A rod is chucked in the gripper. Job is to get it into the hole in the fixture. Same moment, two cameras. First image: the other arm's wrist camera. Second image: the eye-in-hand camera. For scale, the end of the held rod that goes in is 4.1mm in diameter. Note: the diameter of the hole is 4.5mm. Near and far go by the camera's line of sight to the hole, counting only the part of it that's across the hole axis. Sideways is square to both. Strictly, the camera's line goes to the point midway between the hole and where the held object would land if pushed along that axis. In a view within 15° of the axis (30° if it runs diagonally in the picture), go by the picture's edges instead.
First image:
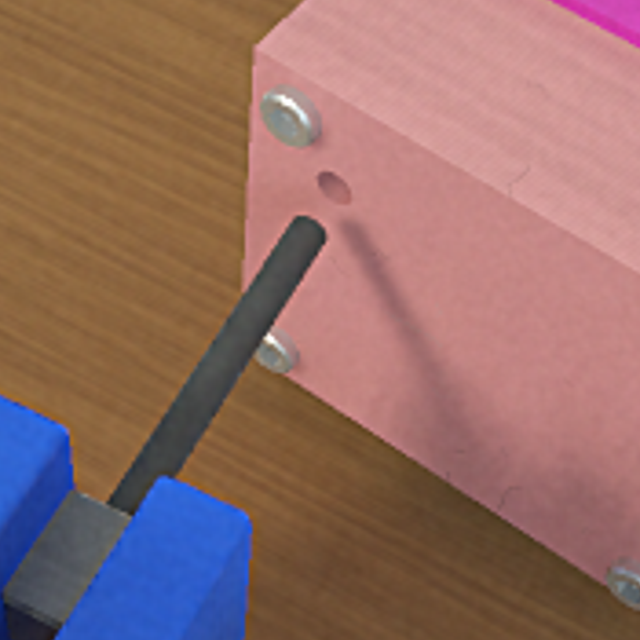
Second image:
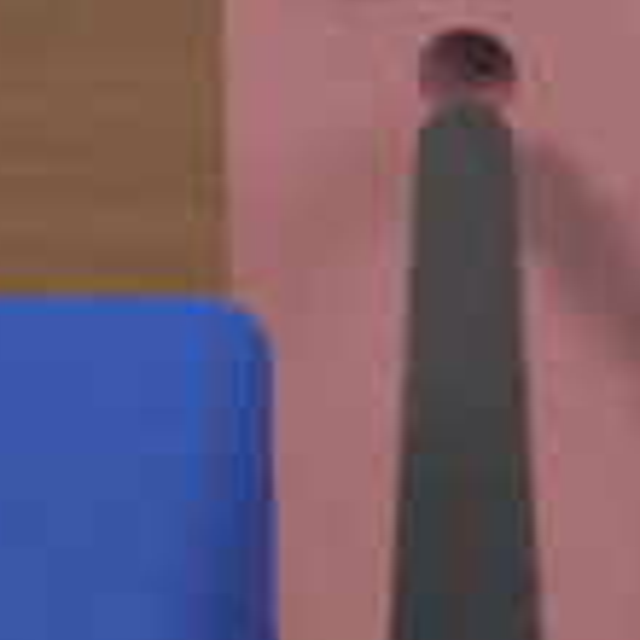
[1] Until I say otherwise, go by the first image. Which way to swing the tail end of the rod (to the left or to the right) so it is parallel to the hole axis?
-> Left
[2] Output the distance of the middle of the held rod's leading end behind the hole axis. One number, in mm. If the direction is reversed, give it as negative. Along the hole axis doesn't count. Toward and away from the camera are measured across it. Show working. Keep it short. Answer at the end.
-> The first image: tip at (309, 230), hole at (334, 188)
The second image: tip at (465, 148), hole at (467, 76)
Let g be the gap along the axis, d the offset away from the first image's camera, and s the offset to the right in the first image
s ≈ 1.2 mm
In the first image it looks 4.8 mm out along the axis: 0.84 g + 0.54 d = 4.8
In the second image it looks 2.7 mm out along the axis: 0.4 g + 0.91 d - 0.01 s = 2.7
Solving: g = 5.3 mm, d = 0.7 mm
Answer: 0.7
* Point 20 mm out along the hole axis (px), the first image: (213, 312)
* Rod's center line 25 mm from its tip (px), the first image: (191, 413)
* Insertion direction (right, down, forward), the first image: [0.62, -0.65, 0.45]
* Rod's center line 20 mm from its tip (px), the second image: (465, 402)
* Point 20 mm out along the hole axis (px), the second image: (368, 291)
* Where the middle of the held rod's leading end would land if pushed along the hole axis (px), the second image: (486, 99)
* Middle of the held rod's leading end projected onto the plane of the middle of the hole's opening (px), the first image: (340, 198)
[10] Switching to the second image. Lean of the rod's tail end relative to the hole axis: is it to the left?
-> No
